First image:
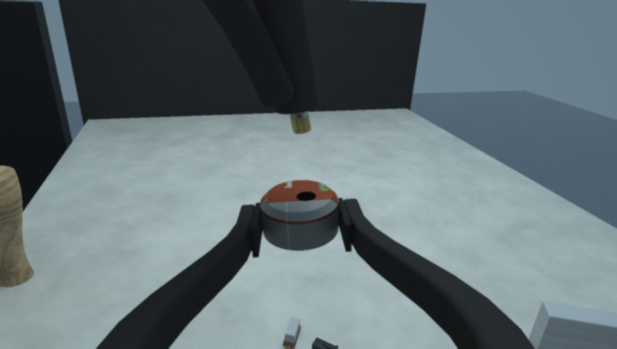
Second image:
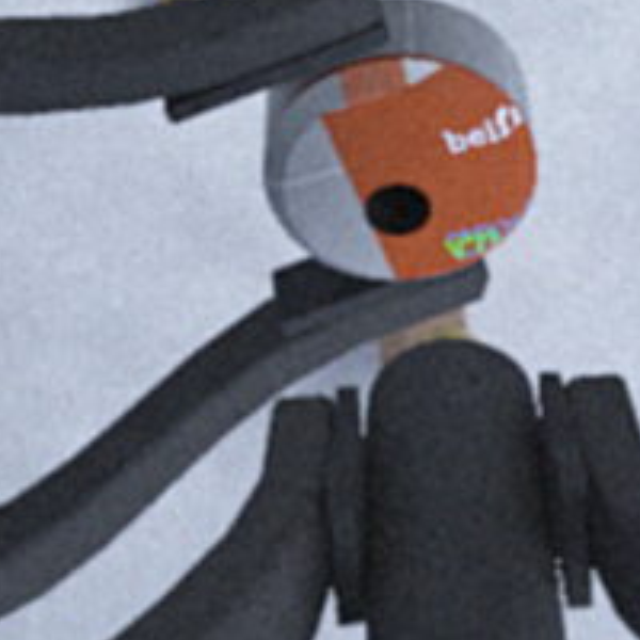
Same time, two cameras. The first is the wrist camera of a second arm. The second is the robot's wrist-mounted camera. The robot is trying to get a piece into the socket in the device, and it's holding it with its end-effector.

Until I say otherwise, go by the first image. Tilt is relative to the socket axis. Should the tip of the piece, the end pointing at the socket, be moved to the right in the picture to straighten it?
No

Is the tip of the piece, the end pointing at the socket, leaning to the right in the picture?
Yes

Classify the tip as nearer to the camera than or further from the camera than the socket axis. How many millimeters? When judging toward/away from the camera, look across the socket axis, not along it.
4.9 mm further
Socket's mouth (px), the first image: (306, 196)
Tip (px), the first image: (302, 130)
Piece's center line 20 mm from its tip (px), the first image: (292, 79)
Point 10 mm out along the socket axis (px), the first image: (305, 174)
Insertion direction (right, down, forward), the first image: [0.04, 0.90, 0.44]
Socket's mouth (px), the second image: (397, 210)
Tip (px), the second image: (447, 351)
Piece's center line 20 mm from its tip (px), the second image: (455, 473)
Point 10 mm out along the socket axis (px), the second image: (400, 265)
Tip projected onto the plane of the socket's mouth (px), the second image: (436, 197)
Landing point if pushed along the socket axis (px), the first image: (305, 190)

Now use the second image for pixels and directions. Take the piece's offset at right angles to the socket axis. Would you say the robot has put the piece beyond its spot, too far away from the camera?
No

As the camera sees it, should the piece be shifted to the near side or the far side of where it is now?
the far side
